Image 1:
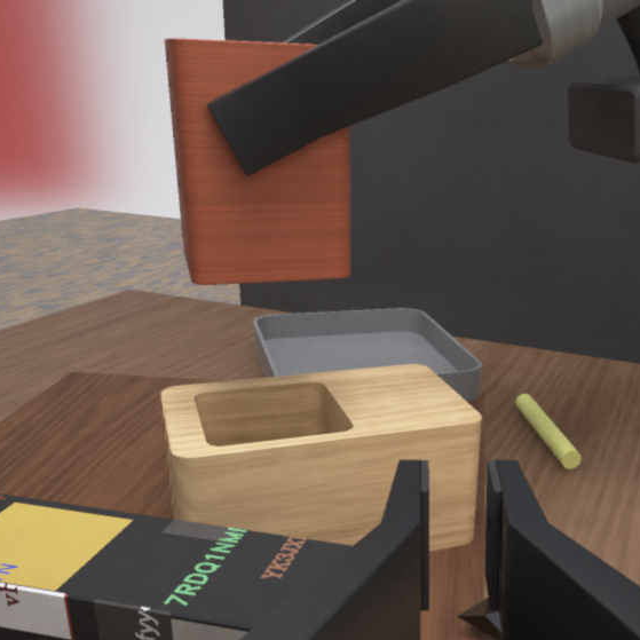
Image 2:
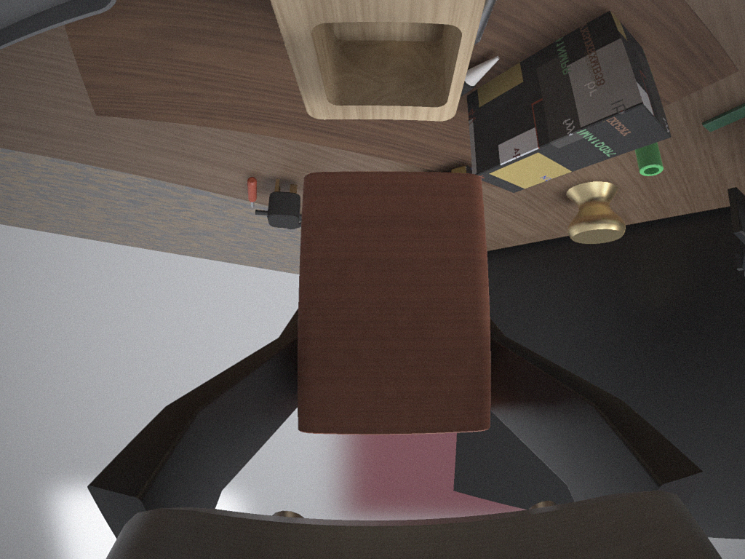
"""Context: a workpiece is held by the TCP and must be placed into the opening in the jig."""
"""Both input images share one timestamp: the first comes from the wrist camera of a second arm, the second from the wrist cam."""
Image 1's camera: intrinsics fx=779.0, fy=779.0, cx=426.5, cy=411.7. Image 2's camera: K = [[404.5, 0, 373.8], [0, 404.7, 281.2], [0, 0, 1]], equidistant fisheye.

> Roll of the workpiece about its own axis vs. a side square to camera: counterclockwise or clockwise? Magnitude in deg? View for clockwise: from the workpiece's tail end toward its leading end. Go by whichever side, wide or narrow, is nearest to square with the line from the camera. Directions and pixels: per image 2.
Clockwise, 2°
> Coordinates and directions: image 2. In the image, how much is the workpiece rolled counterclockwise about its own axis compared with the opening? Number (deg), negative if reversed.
-2
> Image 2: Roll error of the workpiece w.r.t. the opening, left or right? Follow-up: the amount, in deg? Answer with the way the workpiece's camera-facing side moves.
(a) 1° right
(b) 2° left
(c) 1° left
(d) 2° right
d
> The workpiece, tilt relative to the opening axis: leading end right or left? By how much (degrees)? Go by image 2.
Left, 2°
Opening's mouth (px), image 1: [271, 411]
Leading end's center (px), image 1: [263, 262]
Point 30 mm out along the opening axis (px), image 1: [267, 341]
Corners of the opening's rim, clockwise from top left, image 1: [192, 393], [322, 381], [357, 430], [207, 448]
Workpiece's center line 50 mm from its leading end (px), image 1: [256, 122]
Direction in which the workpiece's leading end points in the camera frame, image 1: [-0.04, 0.91, 0.42]
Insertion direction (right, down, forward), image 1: [-0.03, 0.92, 0.39]
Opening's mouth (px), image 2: [386, 68]
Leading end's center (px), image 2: [390, 203]
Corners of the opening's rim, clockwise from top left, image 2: [309, 23], [464, 25], [446, 108], [328, 105]
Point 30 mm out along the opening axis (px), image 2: [385, 127]
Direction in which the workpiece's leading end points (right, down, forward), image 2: [0.00, -0.99, 0.16]
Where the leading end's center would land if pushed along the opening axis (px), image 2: [392, 69]
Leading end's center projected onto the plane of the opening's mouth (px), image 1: [270, 413]
